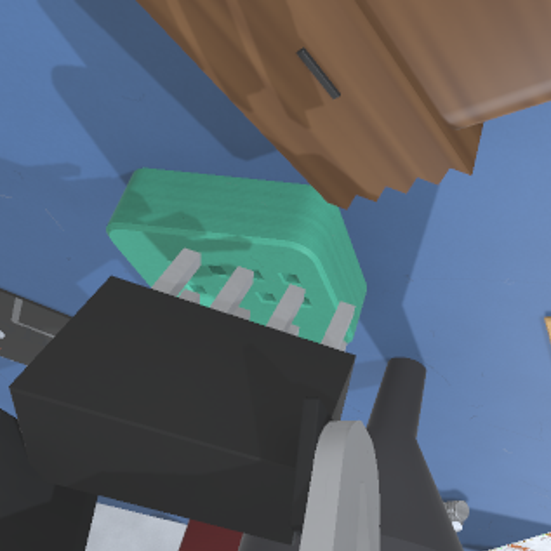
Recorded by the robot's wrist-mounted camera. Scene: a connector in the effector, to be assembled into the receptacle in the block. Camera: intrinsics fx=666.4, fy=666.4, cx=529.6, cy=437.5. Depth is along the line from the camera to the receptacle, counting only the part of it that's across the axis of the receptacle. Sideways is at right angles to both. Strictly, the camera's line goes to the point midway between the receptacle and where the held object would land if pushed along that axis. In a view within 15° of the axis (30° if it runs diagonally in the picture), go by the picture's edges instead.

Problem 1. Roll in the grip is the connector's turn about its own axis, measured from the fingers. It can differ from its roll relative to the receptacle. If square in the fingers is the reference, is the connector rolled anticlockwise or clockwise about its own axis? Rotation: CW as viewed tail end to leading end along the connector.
clockwise

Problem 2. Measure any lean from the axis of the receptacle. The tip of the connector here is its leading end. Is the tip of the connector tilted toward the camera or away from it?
away

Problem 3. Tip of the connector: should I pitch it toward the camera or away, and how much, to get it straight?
Toward, 18.8°

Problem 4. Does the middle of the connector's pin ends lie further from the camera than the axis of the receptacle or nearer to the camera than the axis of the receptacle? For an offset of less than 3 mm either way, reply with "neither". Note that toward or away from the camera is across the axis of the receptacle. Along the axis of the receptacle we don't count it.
nearer

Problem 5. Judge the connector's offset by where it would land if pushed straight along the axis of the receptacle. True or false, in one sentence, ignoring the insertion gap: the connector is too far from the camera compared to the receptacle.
False, it is not too far from the camera.

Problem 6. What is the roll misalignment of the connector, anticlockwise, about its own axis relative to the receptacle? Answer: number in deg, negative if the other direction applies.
-18.8

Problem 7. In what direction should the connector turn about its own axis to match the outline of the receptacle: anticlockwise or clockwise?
anticlockwise

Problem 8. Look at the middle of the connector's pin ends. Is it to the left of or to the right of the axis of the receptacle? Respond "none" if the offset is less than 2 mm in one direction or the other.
right

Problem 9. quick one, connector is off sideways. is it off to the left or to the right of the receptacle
to the right

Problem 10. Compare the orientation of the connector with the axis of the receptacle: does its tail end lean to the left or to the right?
left

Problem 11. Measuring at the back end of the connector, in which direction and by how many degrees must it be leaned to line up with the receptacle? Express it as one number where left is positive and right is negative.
-7.4°

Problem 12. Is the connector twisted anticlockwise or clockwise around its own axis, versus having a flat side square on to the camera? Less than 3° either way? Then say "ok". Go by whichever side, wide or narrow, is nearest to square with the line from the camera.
anticlockwise

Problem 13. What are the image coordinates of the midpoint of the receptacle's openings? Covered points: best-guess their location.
(242, 285)

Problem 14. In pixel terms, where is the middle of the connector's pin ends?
(269, 303)

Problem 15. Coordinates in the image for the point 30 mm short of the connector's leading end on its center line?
(190, 436)

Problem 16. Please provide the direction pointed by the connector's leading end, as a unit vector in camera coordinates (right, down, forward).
[0.07, -0.72, 0.69]

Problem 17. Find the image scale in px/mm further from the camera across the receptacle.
2.3

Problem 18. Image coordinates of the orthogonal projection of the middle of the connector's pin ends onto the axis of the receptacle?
(208, 374)

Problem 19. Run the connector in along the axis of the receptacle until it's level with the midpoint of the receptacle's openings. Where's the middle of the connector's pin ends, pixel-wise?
(306, 198)

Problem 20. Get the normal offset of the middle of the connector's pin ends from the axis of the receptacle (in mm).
37.1 mm
